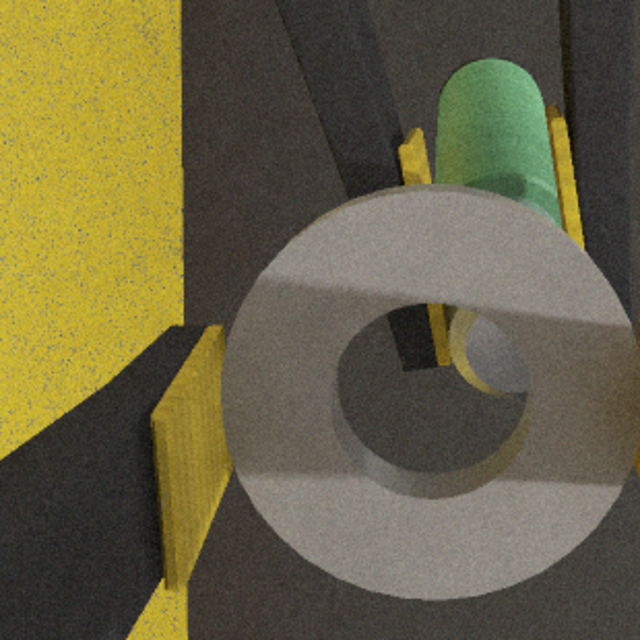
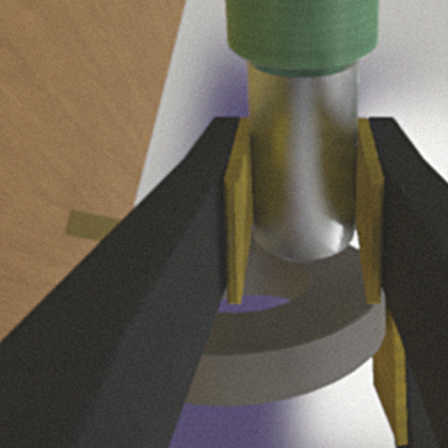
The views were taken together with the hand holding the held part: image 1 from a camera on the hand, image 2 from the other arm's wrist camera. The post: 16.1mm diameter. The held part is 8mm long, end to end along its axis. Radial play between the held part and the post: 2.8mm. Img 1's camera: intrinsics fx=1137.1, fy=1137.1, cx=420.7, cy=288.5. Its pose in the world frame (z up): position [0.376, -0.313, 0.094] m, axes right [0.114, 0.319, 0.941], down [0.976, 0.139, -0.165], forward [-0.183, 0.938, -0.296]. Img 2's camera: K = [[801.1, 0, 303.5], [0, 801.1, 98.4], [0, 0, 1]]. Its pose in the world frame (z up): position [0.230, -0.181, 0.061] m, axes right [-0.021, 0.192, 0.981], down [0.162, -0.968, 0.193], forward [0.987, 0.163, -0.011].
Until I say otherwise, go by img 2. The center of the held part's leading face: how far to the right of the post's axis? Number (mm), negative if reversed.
-9.8
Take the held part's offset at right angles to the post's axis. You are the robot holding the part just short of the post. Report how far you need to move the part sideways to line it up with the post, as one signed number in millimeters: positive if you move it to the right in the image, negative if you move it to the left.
+9.8 mm
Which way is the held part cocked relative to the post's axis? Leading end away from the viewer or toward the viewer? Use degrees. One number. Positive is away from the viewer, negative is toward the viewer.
+13
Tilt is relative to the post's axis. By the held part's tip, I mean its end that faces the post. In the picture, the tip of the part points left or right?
left
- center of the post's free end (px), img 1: [516, 347]
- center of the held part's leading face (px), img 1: [432, 382]
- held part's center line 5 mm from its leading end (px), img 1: [431, 395]
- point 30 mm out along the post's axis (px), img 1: [532, 492]
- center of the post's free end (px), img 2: [304, 239]
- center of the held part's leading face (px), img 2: [244, 280]
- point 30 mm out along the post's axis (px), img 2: [305, 383]
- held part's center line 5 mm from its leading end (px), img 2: [246, 309]
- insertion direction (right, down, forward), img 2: [-0.01, -0.91, -0.42]
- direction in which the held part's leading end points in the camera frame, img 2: [-0.04, -0.98, -0.21]
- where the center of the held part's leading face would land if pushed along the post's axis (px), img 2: [242, 243]
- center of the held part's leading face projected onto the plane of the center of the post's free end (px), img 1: [433, 353]
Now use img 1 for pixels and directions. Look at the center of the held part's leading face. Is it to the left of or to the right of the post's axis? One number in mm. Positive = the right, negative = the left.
-9.8
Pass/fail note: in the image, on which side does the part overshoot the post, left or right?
Left
